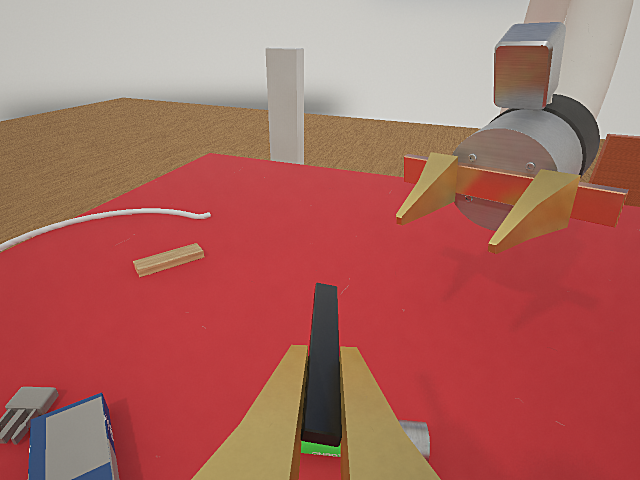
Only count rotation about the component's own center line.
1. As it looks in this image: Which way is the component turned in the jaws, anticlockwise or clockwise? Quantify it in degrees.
10 degrees clockwise

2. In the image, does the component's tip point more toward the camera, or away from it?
Away
